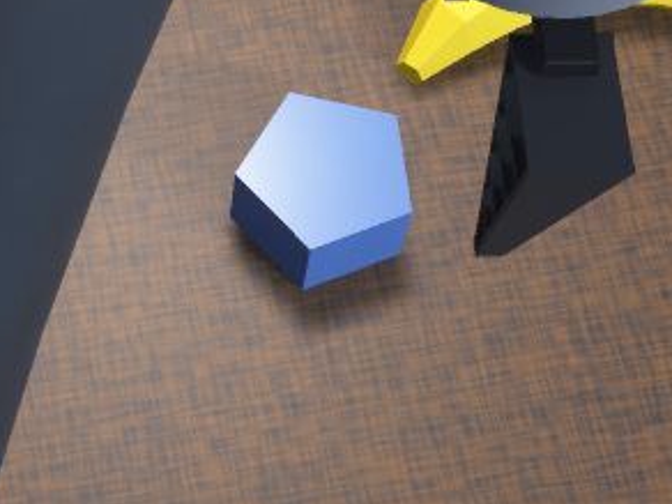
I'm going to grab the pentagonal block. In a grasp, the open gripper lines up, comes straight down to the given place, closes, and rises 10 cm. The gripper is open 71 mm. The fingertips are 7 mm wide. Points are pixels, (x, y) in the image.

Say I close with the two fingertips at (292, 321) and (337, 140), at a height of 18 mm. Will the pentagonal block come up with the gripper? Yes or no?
No
